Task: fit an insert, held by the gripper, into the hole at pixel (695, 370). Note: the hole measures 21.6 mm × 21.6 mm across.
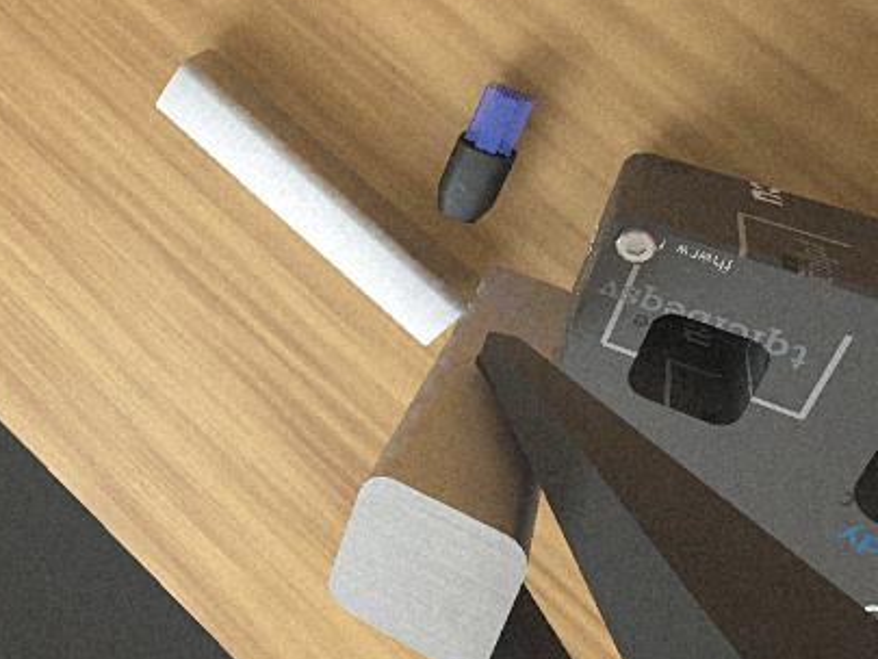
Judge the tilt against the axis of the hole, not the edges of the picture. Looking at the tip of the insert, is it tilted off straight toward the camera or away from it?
Away
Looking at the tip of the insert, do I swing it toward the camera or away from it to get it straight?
Toward
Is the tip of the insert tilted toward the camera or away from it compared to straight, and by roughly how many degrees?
Away from the camera, 11.4°
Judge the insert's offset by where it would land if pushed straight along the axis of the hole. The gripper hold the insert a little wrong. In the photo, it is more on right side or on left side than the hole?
Left side
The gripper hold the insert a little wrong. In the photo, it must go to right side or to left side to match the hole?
Right side
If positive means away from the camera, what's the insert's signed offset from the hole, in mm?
-5.7 mm
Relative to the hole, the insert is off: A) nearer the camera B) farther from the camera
A
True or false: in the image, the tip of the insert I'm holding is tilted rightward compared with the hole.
False
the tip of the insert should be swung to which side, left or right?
right
